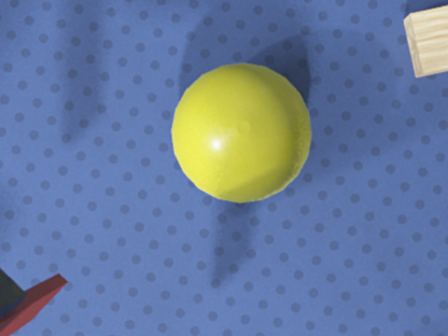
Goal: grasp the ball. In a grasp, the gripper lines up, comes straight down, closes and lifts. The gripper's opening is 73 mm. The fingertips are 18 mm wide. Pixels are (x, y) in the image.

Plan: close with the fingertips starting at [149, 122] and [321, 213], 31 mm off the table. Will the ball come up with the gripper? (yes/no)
yes
